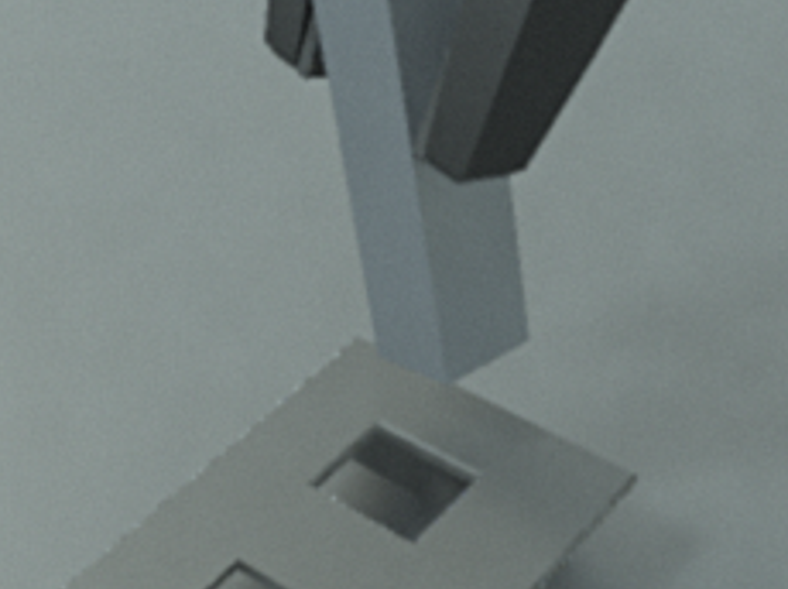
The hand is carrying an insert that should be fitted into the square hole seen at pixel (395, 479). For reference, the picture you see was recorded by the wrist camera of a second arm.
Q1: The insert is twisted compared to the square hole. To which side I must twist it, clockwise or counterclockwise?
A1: Counterclockwise
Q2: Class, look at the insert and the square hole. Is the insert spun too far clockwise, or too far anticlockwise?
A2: clockwise
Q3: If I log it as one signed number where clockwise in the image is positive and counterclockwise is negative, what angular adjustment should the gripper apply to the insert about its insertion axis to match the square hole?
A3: -17°
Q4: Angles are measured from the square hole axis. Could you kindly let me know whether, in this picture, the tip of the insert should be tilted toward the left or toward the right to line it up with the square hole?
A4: The tip should be tilted toward the left.
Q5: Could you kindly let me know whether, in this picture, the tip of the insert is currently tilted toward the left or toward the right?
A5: The tip is tilted toward the right.
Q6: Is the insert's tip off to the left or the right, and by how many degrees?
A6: The right, 17°
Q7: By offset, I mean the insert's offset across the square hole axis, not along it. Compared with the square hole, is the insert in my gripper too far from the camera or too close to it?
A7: It's too far from the camera.
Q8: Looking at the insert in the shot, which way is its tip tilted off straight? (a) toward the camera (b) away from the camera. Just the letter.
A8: a
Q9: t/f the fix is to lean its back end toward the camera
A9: true
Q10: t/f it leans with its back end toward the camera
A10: false
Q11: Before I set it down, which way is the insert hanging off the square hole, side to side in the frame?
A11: Right
